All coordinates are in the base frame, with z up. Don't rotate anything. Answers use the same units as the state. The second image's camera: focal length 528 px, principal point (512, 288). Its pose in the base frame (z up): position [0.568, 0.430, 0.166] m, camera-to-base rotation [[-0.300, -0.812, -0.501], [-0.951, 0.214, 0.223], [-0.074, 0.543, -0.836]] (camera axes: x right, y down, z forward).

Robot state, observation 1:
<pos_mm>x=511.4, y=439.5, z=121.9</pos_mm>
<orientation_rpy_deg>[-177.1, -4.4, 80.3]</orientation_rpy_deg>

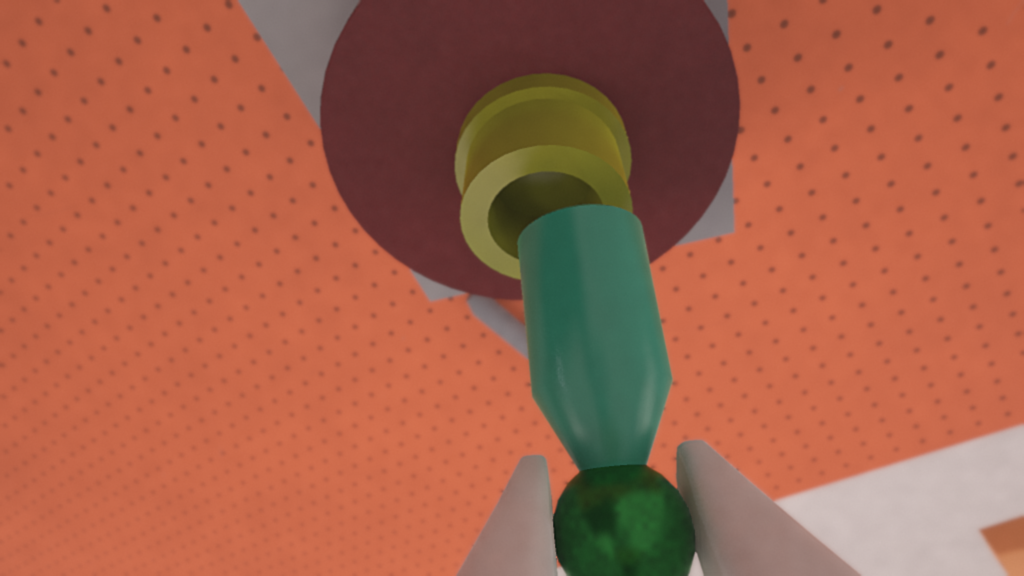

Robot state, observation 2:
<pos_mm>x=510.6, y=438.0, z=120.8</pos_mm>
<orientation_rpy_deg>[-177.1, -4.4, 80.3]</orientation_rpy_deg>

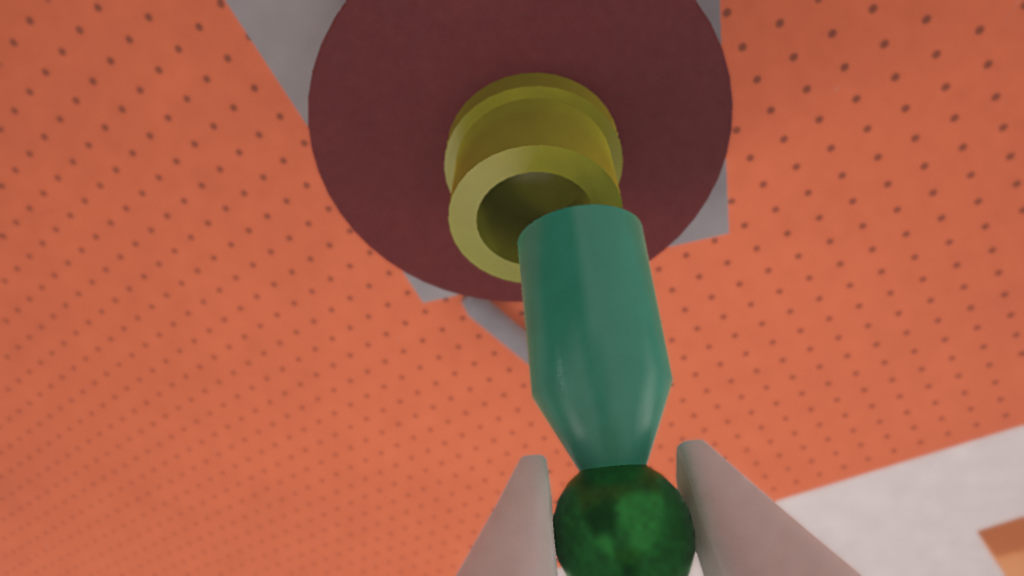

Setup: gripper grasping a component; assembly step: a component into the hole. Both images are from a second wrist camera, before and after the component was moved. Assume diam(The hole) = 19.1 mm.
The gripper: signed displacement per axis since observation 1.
x=-0.8, y=-1.5, z=-1.1
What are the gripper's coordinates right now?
x=510.6, y=438.0, z=120.8
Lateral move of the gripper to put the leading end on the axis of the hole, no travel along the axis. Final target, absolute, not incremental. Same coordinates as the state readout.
x=510.9, y=444.6, z=120.9
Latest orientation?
[-177.1, -4.4, 80.3]
